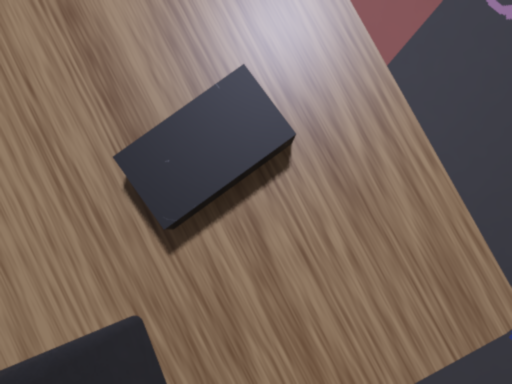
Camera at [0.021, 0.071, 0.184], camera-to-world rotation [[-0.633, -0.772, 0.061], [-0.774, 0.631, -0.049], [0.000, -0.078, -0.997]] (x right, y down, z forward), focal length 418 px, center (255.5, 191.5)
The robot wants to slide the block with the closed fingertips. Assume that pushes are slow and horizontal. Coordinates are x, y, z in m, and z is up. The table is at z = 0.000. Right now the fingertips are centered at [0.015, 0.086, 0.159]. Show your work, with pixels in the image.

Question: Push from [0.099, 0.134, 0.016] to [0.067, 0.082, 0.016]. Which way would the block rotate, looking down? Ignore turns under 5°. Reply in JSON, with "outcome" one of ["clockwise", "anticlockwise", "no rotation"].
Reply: Center of mass: [207, 149]
Path: [12, 172] to [161, 153]
The line of the push goes through the center of mass.
That leaves almost no lever to turn it.
Answer: {"outcome": "no rotation"}
